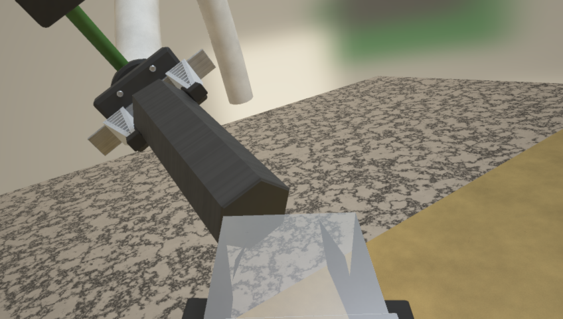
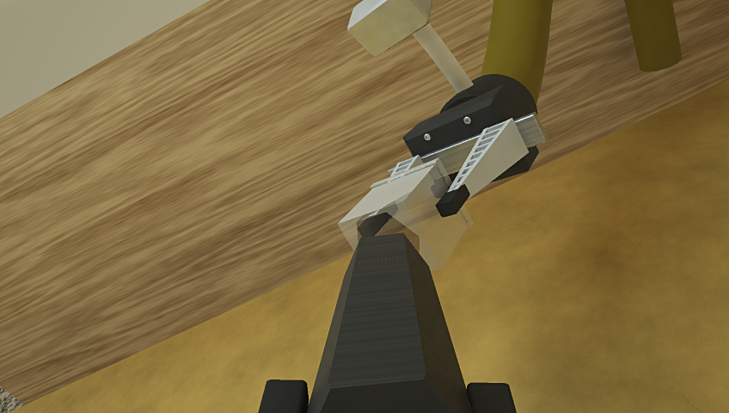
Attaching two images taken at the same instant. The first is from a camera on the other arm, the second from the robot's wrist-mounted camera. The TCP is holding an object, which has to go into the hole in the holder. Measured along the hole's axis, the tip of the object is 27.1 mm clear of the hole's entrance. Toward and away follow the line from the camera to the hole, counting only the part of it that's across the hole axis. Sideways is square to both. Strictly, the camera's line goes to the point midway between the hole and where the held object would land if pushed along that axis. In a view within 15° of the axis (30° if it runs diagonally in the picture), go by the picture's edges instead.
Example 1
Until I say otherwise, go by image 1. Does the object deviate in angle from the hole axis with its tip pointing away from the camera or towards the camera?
Away

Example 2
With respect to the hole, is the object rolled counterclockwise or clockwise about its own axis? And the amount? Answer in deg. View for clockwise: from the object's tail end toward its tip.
Clockwise, 20°

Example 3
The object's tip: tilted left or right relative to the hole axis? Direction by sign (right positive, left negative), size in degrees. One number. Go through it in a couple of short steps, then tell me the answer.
Tip at [256, 216]
50 mm back along its center line: [208, 162]
If it were straight, that would be at [259, 162]
The difference has a component of 49.3 px left
At about 1.81 px/mm, that's 49.3 / 1.81 = 27.2 mm
Its tail end leans asin(27.2 / 50) = 33° that way, so its tip points right
=> 33

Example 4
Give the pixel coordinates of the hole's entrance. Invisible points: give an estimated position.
[290, 258]

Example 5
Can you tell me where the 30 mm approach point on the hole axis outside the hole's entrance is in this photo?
[287, 211]

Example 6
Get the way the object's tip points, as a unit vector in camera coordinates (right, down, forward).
[0.56, 0.48, -0.68]

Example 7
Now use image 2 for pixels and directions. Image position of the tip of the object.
[386, 270]

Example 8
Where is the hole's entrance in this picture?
[387, 245]

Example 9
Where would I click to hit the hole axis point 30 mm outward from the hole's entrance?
[361, 278]

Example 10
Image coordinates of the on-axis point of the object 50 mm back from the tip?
[386, 310]

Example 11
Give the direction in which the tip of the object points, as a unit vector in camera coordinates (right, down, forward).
[0.04, -0.17, 0.98]

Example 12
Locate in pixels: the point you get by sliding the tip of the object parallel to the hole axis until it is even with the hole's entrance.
[408, 240]

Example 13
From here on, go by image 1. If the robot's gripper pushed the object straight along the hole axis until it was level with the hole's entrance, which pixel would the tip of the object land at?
[253, 259]
